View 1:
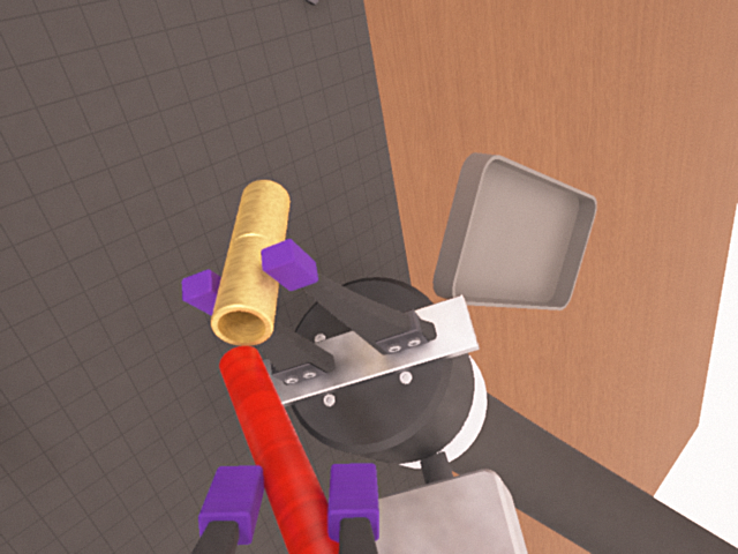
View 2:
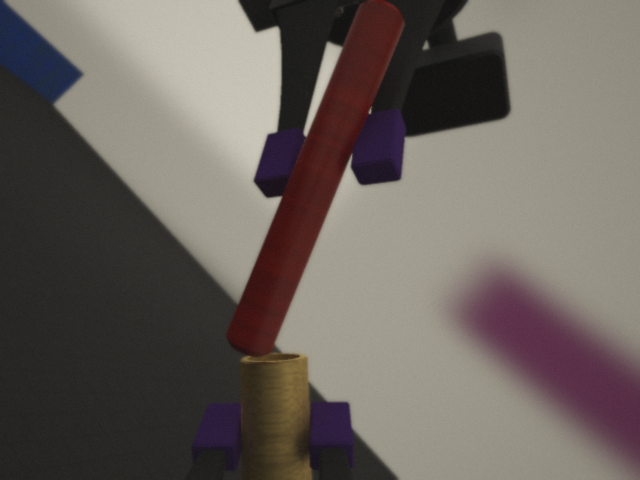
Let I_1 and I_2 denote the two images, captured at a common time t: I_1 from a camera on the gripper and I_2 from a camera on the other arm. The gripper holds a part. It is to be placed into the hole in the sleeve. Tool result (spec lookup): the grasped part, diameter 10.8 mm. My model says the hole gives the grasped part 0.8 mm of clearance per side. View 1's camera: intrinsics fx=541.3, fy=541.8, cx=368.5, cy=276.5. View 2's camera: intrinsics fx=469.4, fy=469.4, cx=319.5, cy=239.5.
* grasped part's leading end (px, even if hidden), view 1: [238, 357]
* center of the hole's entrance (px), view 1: [241, 327]
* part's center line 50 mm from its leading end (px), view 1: [306, 521]
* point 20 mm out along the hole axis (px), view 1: [229, 391]
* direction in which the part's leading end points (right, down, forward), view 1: [-0.45, -0.56, 0.70]
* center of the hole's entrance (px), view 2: [274, 357]
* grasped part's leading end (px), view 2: [246, 349]
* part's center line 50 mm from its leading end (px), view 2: [331, 139]
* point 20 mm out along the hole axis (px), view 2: [271, 272]
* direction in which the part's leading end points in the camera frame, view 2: [-0.38, 0.93, 0.01]
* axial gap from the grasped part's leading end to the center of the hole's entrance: 3 mm
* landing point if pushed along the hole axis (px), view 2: [246, 362]
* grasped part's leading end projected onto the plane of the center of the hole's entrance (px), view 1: [239, 349]

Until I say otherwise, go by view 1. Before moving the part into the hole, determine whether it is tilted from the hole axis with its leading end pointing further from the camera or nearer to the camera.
further

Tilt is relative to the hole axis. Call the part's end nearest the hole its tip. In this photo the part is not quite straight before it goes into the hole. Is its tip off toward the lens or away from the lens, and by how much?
Away from the lens, 11°

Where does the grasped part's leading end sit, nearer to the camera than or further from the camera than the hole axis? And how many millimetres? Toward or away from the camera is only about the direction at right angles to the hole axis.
further, 9 mm

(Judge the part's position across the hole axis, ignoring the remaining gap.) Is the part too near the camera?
No

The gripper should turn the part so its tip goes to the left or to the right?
So the tip goes to the right.

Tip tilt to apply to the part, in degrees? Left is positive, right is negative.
-23°

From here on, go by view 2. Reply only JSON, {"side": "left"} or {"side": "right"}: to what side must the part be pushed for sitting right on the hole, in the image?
{"side": "right"}

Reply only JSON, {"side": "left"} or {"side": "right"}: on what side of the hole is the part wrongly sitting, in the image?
{"side": "left"}
